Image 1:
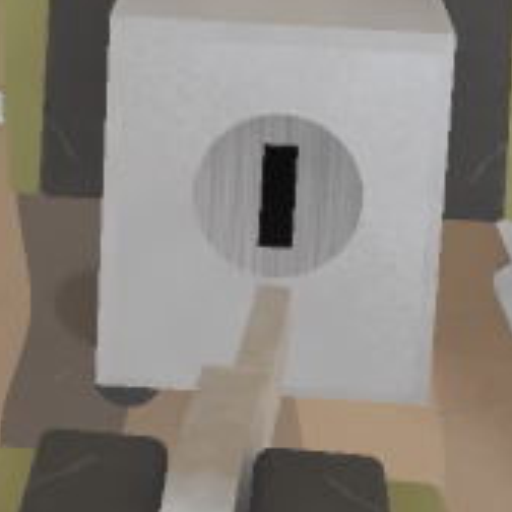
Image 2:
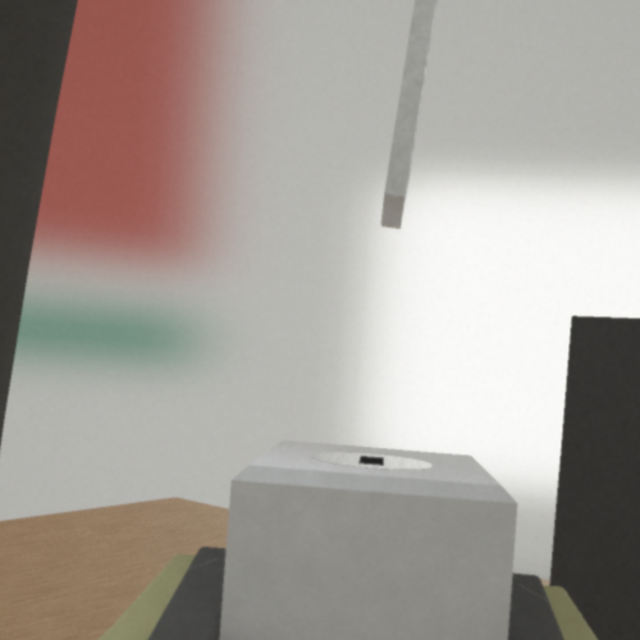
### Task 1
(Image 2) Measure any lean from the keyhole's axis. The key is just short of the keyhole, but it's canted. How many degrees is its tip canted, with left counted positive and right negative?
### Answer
+5°
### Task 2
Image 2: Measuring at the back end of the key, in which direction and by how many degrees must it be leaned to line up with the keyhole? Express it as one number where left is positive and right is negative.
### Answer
+5°
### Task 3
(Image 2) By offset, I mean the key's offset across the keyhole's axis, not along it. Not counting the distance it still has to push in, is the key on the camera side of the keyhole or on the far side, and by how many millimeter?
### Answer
On the far side, 1.5 mm.
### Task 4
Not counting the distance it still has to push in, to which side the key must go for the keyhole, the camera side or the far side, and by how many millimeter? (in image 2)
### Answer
To the camera side, 1.5 mm.
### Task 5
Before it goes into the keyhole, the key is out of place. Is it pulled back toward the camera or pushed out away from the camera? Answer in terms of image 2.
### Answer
Pushed out
